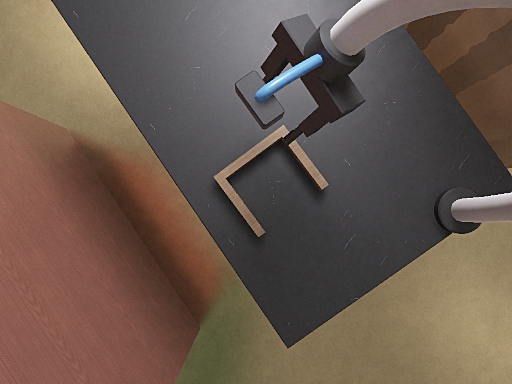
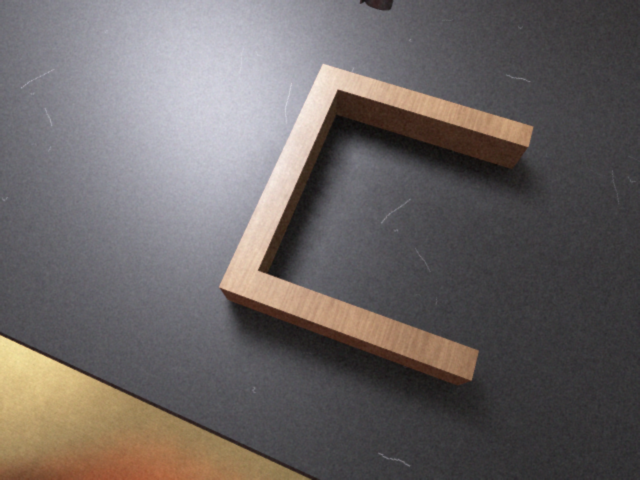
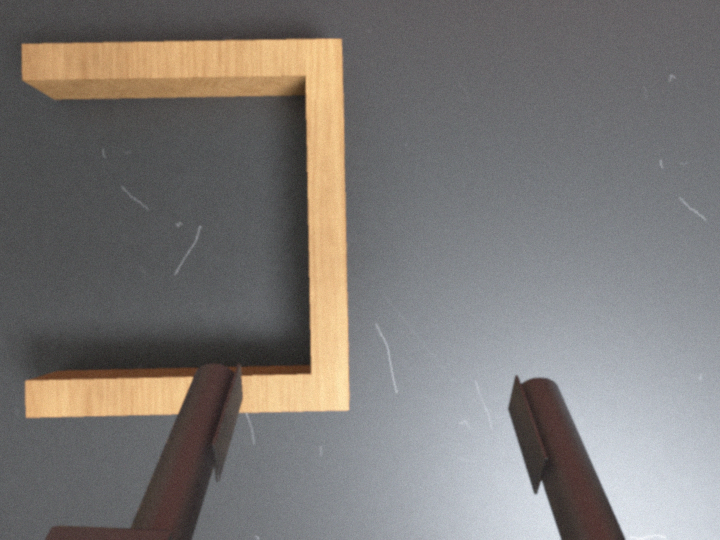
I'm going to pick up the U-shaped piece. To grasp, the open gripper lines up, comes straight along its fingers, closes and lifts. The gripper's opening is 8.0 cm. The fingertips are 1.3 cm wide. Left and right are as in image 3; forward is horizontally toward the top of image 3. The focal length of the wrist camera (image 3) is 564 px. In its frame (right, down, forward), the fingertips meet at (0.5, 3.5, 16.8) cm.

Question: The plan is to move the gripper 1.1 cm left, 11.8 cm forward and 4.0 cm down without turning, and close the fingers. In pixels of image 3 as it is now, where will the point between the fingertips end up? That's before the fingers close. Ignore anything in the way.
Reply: (341, 45)

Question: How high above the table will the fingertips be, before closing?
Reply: 7.1 cm

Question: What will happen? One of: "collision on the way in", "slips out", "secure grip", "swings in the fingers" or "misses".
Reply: misses
